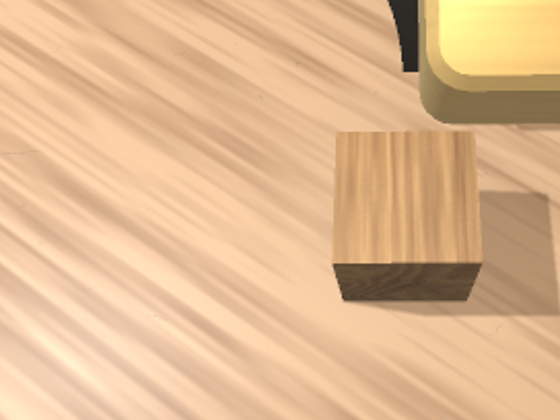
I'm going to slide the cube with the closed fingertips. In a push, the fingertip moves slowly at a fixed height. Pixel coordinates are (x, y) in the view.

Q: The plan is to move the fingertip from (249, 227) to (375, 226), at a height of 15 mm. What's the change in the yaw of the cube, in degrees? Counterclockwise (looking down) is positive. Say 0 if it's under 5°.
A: 0
